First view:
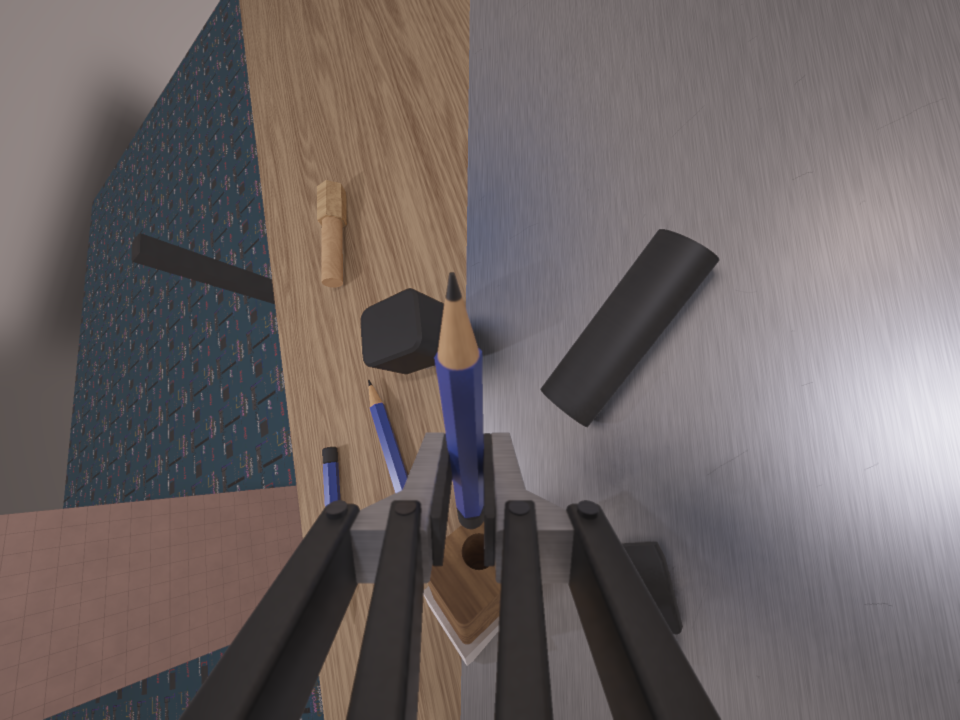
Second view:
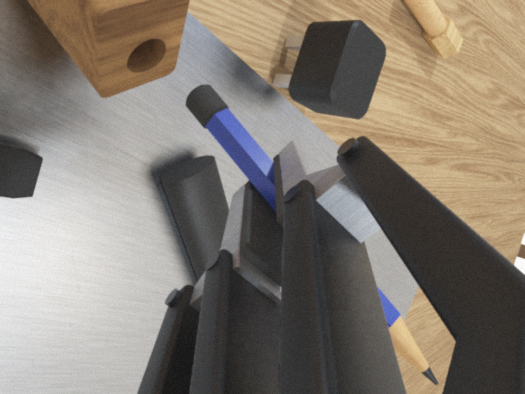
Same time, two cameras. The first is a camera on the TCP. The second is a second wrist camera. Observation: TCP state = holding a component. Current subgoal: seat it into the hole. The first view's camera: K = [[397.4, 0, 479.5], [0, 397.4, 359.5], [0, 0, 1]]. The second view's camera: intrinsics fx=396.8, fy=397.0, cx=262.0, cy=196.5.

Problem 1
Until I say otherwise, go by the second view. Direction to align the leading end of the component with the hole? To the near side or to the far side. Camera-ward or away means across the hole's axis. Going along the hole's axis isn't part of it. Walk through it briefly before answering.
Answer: The second view: leading end at [196, 94], hole at [147, 56]
The first view: leading end at [471, 516], hole at [479, 551]
Let g be the gap along the axis, d the offset away from the second view's camera, and s the offset to the right in the second view
s ≈ 4.9 mm
In the second view it looks 17.5 mm out along the axis: 0.84 g + 0.55 d - 0.01 s = 17.5
In the first view it looks 12.0 mm out along the axis: 0.29 g + 0.9 d + 0.32 s = 12.0
Solving: g = 16.9 mm, d = 6.2 mm
Answer: near side
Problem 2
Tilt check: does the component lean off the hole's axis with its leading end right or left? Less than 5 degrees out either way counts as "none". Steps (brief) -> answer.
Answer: Leading end at [196, 94]
50 mm back along its center line: [296, 214]
If it were straight, that would be at [295, 216]
The difference has a component of 1.7 px right
At about 3.33 px/mm, that's 1.7 / 3.33 = 0.5 mm
Its back end leans asin(0.5 / 50) = 1° that way, so its leading end points left
Answer: none
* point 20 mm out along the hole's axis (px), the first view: [478, 533]
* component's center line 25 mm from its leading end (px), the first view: [469, 487]
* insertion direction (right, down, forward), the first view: [0.01, 0.68, 0.74]
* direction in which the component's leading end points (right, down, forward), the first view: [0.02, 0.68, 0.74]
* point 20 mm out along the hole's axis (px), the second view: [184, 104]
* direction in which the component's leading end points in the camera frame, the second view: [-0.63, -0.76, 0.15]
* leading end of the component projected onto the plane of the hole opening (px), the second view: [165, 55]
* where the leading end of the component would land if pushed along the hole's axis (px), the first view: [472, 532]
